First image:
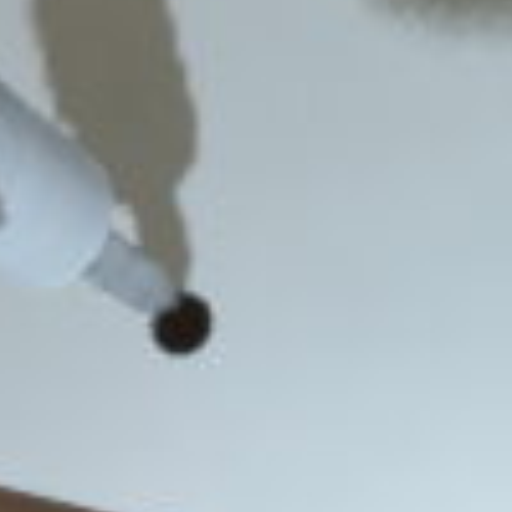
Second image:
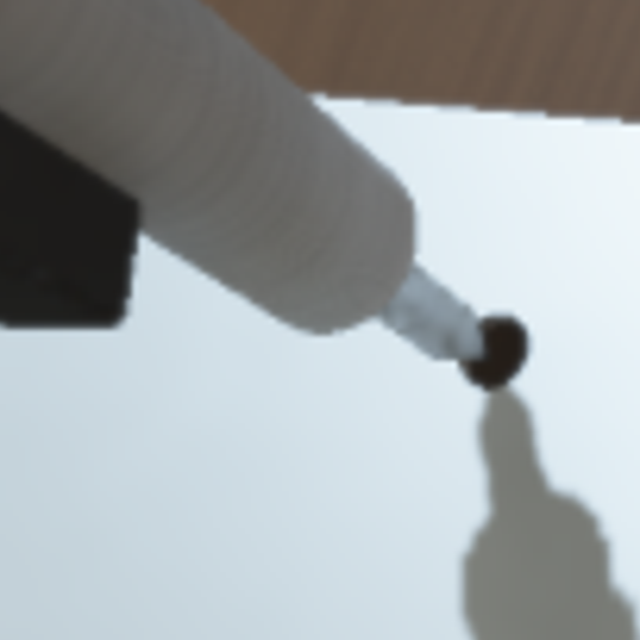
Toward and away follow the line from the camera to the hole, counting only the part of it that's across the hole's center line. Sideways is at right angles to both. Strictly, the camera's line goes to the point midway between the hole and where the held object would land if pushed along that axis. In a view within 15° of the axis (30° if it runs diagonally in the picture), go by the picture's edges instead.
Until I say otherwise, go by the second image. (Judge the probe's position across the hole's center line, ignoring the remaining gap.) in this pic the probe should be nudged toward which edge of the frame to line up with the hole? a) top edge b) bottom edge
a
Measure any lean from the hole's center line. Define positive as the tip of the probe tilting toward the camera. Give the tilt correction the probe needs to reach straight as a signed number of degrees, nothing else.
7
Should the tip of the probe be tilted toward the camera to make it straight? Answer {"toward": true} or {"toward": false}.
{"toward": true}
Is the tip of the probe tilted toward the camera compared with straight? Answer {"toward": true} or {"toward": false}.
{"toward": false}
